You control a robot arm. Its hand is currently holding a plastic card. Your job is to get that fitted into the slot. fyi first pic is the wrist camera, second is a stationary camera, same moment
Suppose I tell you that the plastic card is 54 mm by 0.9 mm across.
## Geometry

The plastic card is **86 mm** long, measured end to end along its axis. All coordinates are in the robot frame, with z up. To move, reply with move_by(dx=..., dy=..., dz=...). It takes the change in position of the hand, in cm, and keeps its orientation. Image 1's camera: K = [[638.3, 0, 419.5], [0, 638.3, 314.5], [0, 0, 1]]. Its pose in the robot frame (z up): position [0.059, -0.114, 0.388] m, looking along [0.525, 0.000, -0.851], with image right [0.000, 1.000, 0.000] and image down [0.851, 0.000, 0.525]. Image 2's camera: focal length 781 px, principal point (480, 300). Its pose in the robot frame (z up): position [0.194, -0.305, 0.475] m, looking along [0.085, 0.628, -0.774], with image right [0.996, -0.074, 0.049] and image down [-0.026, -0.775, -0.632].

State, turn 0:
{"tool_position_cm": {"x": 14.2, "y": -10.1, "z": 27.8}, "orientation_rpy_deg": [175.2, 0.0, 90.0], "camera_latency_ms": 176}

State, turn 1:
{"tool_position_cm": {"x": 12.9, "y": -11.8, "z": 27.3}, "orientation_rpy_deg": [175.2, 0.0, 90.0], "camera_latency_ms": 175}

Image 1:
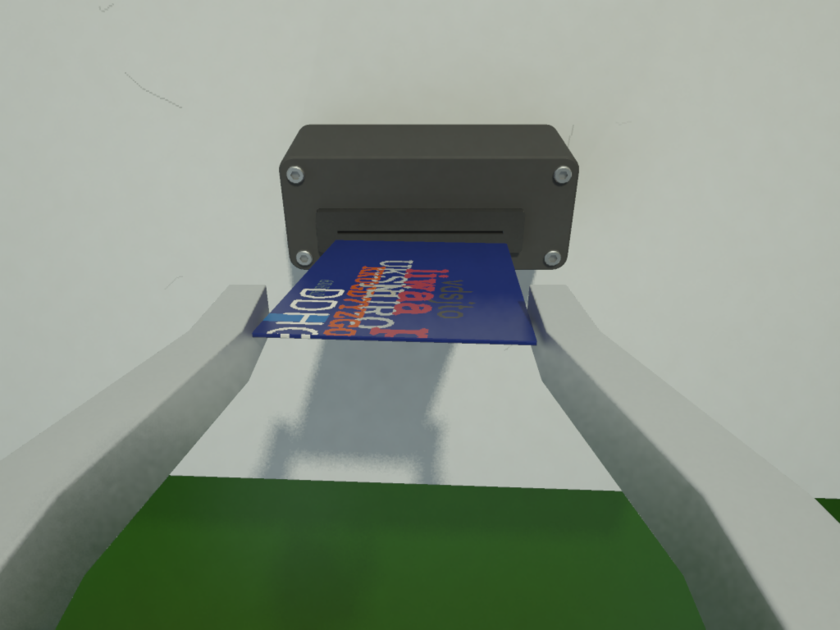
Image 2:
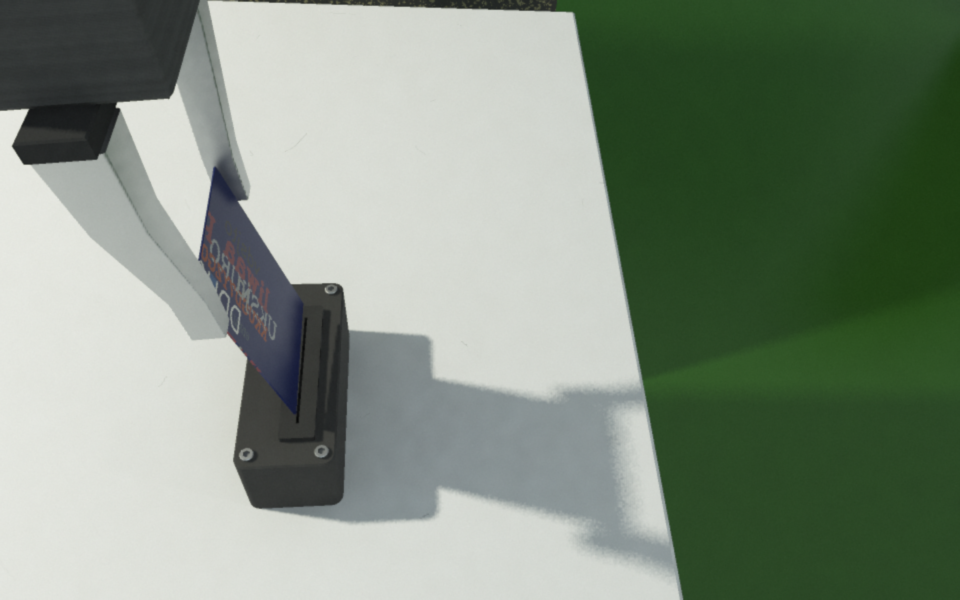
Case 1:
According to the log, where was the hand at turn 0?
{"x": 14.2, "y": -10.1, "z": 27.8}

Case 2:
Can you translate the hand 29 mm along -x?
move_by(dx=-2.9, dy=0.0, dz=0.0)

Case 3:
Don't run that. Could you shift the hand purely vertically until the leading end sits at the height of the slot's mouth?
move_by(dx=0.0, dy=0.0, dz=-0.8)
